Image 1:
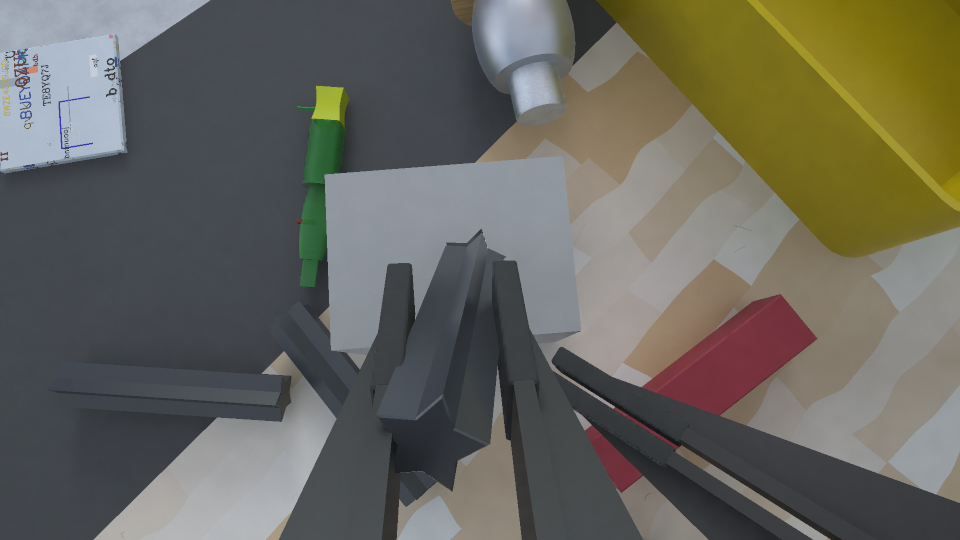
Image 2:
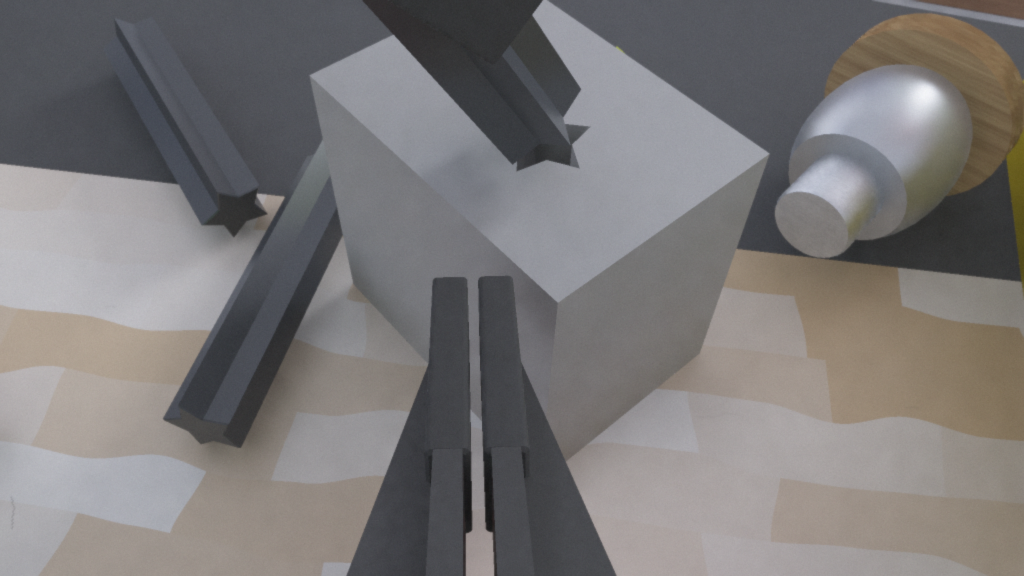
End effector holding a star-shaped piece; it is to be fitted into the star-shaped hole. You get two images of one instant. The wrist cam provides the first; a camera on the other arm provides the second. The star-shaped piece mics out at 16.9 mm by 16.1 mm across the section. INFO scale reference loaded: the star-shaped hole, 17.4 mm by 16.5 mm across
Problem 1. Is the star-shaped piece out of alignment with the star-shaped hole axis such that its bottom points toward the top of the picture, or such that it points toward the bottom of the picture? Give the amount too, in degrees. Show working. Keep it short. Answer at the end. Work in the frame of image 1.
Bottom at [474, 262]
50 mm back along its center line: [452, 350]
If it were straight, that would be at [468, 215]
The difference has a component of 129.8 px toward the bottom of the picture
At about 5.27 px/mm, that's 129.8 / 5.27 = 24.6 mm
Its upper end leans asin(24.6 / 50) = 29° that way, so its bottom points toward the top of the picture
So: up, 29°
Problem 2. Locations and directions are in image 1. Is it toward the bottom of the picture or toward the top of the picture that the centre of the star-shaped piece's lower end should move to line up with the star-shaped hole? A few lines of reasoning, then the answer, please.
Bottom at [474, 262], star-shaped hole at [473, 259]
Gap along the axis ≈ 5.7 mm
Pushed straight in, it lands at [474, 266]
Its miss has a component of 6.7 px toward the bottom of the picture
Scale that way ≈ 3.57 px/mm
Offset = 6.7 / 3.57 = 1.9 mm
So: up
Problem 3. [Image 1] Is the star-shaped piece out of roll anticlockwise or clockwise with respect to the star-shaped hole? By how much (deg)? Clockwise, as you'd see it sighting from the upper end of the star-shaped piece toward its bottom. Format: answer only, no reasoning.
clockwise, 2°
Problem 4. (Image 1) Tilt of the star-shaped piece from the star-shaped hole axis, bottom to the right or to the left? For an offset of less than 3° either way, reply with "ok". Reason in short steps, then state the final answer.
Bottom at [474, 262]
50 mm back along its center line: [452, 350]
If it were straight, that would be at [468, 215]
The difference has a component of 16.7 px to the left
At about 5.32 px/mm, that's 16.7 / 5.32 = 3.1 mm
Its upper end leans asin(3.1 / 50) = 4° that way, so its bottom points to the right
So: right
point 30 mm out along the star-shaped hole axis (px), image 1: [470, 235]
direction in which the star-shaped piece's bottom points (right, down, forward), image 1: [0.07, -0.34, 0.94]
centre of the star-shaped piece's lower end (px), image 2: [537, 120]
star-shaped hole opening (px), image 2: [543, 139]
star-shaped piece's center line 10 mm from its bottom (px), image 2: [512, 88]
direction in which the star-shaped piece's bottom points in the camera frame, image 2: [0.42, 0.34, 0.84]
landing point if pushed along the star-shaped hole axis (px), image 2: [535, 144]
